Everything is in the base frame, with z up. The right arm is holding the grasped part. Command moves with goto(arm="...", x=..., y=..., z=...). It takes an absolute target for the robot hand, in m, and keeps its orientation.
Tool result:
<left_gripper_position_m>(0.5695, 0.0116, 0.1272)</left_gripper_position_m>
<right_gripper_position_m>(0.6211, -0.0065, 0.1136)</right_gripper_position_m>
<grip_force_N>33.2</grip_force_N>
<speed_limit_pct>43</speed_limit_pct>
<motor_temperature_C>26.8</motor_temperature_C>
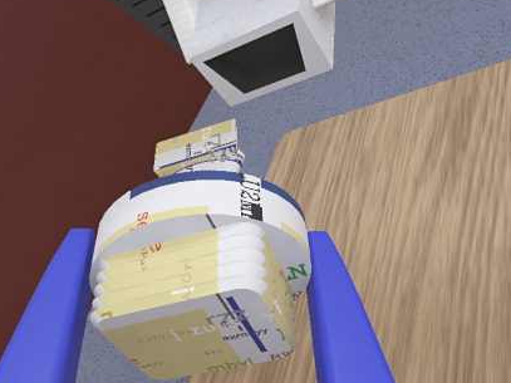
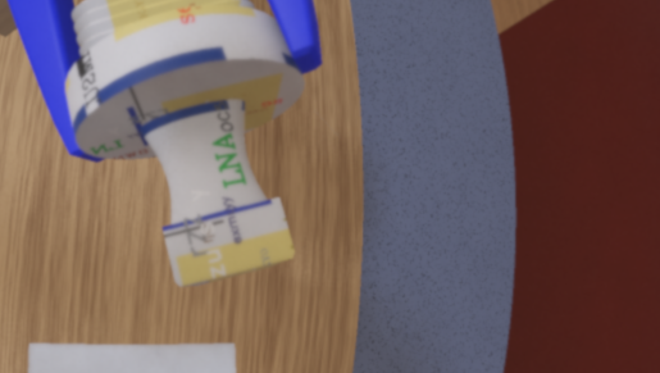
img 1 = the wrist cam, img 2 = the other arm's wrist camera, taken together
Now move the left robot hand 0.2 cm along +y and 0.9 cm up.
goto(arm="left", x=0.5695, y=0.0136, z=0.1362)
